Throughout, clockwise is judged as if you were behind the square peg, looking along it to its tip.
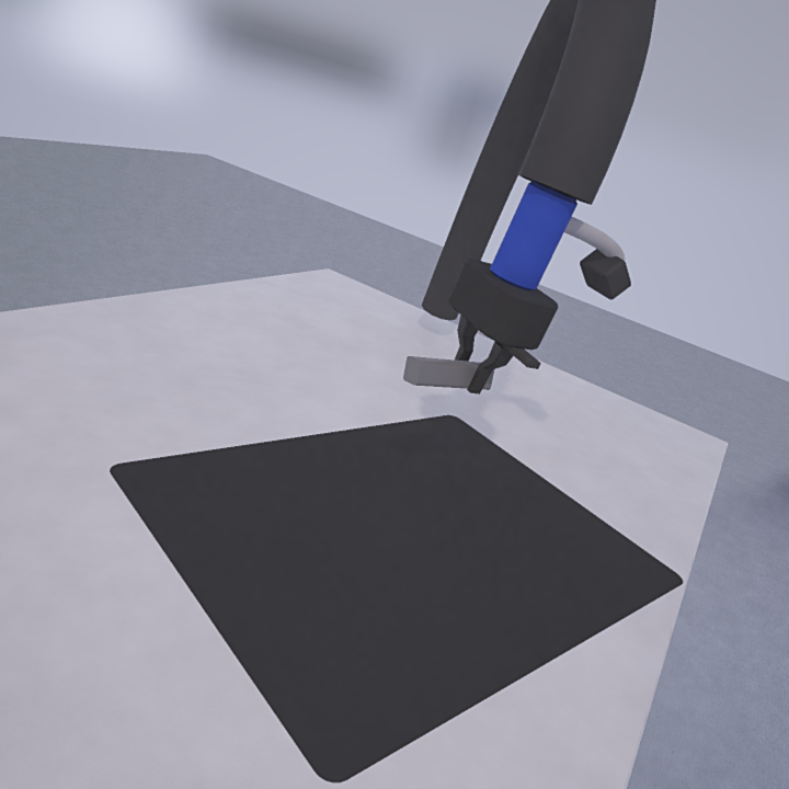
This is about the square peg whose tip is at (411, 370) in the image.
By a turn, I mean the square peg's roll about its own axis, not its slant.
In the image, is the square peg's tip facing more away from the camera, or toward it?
Toward
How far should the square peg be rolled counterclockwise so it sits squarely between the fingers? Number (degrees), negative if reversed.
16
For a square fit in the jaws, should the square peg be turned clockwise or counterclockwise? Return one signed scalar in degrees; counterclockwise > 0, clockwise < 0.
16
